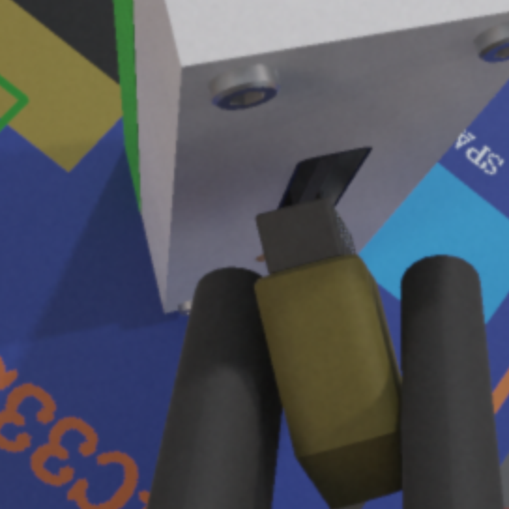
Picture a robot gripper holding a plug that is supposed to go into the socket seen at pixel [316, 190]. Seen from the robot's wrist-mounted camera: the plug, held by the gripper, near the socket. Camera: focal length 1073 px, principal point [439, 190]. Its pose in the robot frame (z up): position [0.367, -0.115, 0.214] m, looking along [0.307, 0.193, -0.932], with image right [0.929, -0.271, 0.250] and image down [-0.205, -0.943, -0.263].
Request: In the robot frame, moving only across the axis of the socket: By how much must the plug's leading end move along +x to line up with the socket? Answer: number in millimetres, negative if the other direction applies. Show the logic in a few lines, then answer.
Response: Move right ≈ 2.0 mm, along [0.98, 0.00, 0.20]
Move farther from the camera ≈ 20.1 mm, along [0.20, 0.00, -0.98]
x: 2.0 × 0.98 + 20.1 × 0.2 = 6.0 mm
Final answer: 6.0
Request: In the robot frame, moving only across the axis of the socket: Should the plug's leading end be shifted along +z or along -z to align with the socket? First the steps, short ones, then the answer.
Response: Move right ≈ 2.0 mm, along [0.98, 0.00, 0.20]
Move farther from the camera ≈ 20.1 mm, along [0.20, 0.00, -0.98]
z: 2.0 × 0.2 + 20.1 × -0.98 = -19.3 mm
Final answer: -z
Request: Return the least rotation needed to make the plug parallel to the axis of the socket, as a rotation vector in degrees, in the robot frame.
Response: [-3, 0, 0]
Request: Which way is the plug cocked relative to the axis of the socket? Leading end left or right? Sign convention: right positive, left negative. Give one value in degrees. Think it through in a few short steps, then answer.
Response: Leading end at [308, 225]
20 mm back along its center line: [351, 398]
If it were straight, that would be at [353, 397]
The difference has a component of 2.3 px left
At about 9.09 px/mm, that's 2.3 / 9.09 = 0.3 mm
Its rear end leans asin(0.3 / 20) = 1° that way, so its leading end points right
Final answer: 1
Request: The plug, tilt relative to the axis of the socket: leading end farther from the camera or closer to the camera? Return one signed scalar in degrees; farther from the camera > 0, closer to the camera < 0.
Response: -3
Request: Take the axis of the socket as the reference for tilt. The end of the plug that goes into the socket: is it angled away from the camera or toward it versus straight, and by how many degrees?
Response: Toward the camera, 3°
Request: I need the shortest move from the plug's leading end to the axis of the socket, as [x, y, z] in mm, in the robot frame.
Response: [5.9, 0.0, -19.3]
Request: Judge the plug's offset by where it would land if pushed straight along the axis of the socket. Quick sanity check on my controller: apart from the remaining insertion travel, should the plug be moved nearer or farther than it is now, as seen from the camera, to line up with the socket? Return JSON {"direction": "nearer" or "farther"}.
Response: {"direction": "farther"}
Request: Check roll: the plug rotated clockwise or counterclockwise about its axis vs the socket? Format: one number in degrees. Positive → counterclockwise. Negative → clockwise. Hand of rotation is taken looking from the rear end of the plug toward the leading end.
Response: 15
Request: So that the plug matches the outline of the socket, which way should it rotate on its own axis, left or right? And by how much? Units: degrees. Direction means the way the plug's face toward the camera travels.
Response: Right, 15°
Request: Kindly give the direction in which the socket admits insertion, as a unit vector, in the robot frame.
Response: [0.00, 1.00, 0.00]
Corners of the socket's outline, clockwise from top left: [302, 160], [369, 147], [327, 213], [272, 225]
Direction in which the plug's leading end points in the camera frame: [-0.26, -0.95, 0.15]
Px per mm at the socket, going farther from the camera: 1.7
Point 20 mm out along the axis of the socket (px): [354, 334]
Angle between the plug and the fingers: 46°
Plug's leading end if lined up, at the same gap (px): [332, 249]
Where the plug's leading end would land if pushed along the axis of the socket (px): [290, 156]
